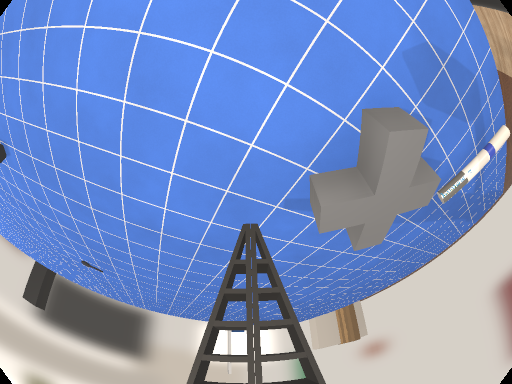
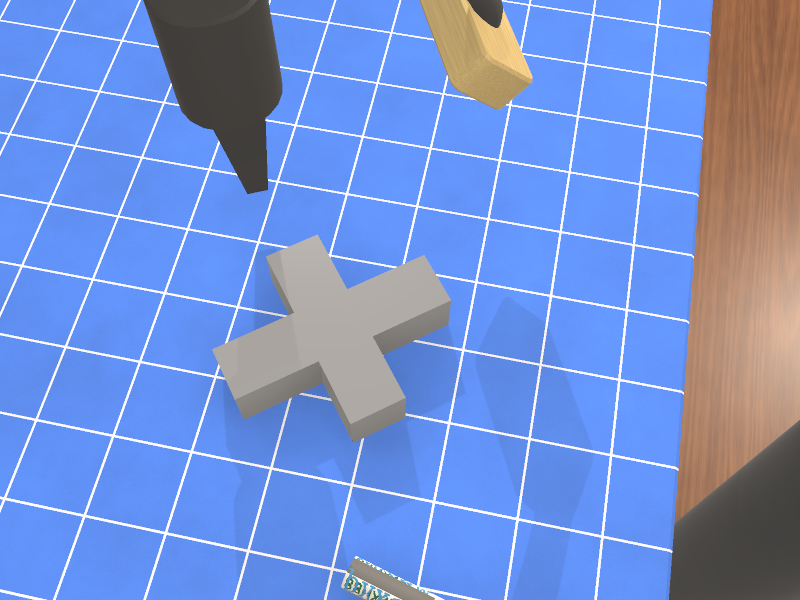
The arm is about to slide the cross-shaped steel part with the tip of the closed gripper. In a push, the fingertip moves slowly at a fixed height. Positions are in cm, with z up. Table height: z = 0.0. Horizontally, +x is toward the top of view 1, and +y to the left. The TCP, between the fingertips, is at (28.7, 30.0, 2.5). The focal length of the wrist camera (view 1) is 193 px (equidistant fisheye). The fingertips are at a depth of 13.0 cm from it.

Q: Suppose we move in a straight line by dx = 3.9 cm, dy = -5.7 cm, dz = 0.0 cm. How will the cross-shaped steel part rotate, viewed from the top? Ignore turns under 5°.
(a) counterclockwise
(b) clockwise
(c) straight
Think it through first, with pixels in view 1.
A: The push goes from (250, 228) to (346, 184).
In view 1, it goes mostly right.
The center of mass is at (378, 191). Projected to the push's height, it's at (384, 201).
The push's line passes above the center of mass.
Pushing right, above the center of mass, turns it clockwise.
Answer: b

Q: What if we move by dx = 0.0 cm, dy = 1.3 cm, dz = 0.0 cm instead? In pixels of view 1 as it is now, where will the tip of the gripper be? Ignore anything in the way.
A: (231, 229)
